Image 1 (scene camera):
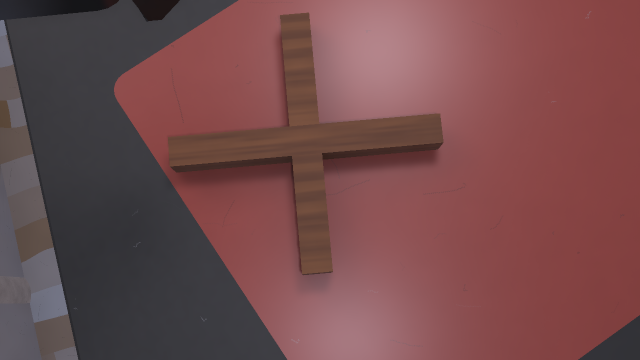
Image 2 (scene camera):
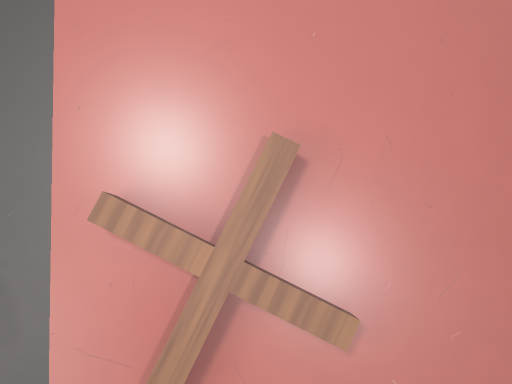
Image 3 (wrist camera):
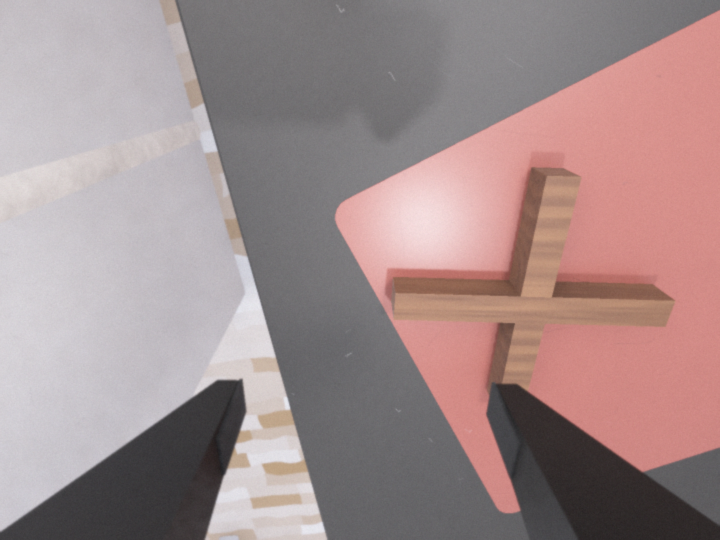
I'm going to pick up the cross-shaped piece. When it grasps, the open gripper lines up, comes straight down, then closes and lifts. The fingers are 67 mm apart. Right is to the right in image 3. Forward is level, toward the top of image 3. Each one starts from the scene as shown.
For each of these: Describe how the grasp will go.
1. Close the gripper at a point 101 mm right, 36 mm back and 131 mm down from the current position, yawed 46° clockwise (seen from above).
It's held firmly, and lifts cleanly.
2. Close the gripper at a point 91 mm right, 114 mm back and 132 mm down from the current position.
It's held firmly, and lifts cleanly.
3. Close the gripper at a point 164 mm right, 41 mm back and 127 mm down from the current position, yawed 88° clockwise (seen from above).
It's held firmly, and lifts cleanly.
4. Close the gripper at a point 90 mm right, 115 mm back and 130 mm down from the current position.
It's held firmly, and lifts cleanly.
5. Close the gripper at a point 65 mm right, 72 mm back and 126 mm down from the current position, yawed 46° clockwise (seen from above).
A finger hits the cross-shaped piece on the way in.
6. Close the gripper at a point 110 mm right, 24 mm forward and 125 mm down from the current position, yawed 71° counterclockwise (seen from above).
A finger hits the cross-shaped piece on the way in.
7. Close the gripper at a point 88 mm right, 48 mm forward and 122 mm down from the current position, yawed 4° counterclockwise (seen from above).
The fingers miss it, and close on air.
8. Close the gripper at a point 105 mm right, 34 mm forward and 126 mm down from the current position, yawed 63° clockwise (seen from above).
It slips out as the fingers close.
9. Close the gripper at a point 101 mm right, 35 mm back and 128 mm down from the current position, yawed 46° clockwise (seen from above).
It's held firmly, and lifts cleanly.
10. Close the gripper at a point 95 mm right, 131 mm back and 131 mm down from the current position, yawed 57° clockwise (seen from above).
A finger catches its edge, and pushes it aside.
